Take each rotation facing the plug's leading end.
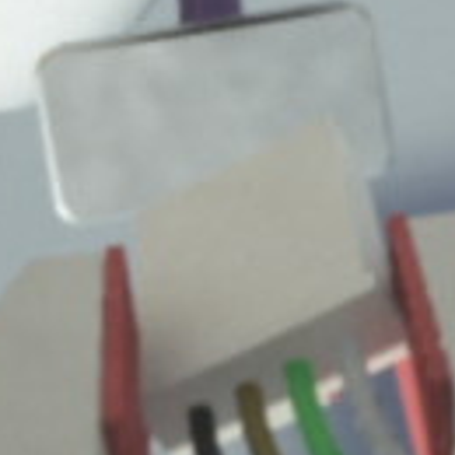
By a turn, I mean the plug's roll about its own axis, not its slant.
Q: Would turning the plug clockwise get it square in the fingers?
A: no
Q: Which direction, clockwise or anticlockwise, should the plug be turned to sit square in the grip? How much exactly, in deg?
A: 25 deg anticlockwise
